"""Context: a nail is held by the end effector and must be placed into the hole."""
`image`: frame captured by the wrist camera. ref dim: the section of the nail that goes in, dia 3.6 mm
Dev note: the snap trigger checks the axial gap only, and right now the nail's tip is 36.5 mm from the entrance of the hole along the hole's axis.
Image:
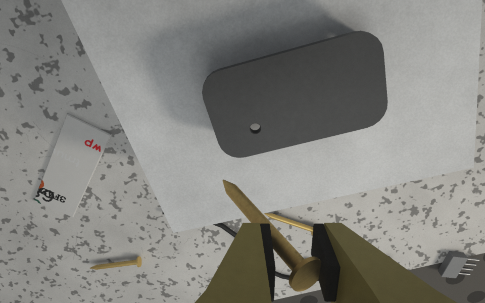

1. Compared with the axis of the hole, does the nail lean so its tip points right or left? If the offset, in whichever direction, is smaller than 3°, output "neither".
Left
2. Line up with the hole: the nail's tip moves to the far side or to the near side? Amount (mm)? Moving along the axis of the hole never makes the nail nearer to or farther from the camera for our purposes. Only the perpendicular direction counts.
0.2 mm to the near side
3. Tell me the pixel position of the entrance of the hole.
[255, 128]
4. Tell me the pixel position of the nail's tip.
[223, 180]
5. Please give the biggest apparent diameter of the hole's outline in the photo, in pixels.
11
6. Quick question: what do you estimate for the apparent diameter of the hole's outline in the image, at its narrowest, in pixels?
10
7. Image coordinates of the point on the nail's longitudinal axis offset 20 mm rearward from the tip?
[257, 219]
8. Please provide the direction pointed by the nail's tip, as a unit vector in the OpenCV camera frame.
[-0.47, -0.42, 0.78]
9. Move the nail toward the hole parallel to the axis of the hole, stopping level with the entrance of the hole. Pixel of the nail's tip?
[227, 129]
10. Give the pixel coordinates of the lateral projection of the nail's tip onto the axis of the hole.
[259, 179]
